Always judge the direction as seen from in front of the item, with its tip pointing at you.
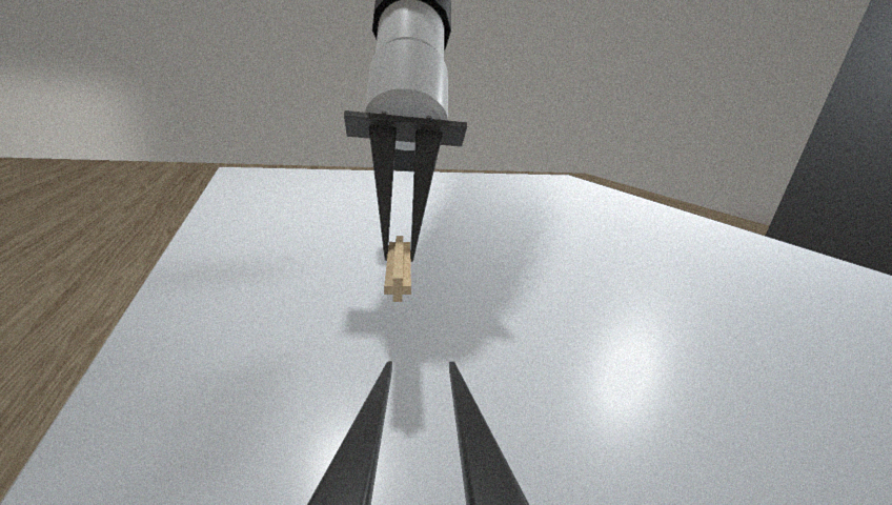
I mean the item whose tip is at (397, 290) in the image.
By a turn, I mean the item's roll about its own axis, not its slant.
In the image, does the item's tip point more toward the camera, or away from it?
toward
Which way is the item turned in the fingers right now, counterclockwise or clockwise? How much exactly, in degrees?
3 degrees counterclockwise
